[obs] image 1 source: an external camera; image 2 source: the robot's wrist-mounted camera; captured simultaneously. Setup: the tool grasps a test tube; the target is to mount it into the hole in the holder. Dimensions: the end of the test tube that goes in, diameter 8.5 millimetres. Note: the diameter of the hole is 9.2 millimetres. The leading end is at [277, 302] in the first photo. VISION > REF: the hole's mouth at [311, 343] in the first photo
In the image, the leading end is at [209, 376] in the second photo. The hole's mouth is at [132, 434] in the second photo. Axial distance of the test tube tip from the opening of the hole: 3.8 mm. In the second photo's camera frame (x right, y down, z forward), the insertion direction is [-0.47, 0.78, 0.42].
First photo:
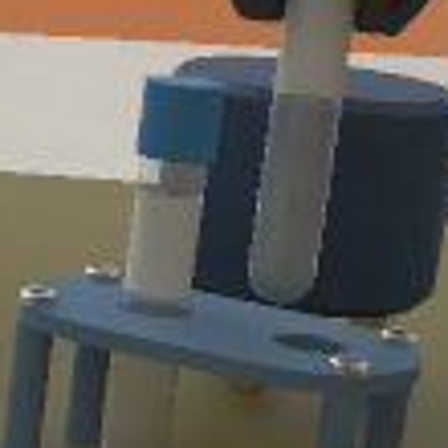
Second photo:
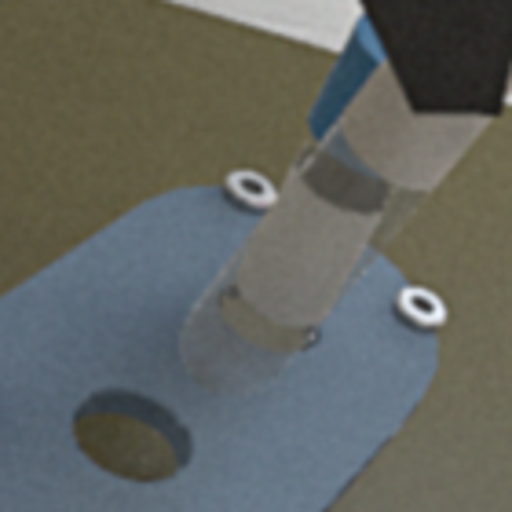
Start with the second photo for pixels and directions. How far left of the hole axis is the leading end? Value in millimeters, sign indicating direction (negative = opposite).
-3
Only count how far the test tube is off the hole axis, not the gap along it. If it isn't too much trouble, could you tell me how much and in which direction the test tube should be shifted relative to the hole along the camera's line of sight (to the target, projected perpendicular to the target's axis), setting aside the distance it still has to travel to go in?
5 mm toward the camera
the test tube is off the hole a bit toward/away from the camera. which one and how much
away, 5 mm
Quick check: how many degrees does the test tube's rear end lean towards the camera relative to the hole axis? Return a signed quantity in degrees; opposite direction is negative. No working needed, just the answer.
-1
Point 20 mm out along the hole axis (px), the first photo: [336, 186]
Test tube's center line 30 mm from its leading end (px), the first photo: [312, 63]
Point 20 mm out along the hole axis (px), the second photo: [232, 240]
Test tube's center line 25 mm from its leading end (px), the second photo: [384, 156]
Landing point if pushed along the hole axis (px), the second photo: [191, 410]
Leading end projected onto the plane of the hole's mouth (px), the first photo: [272, 331]
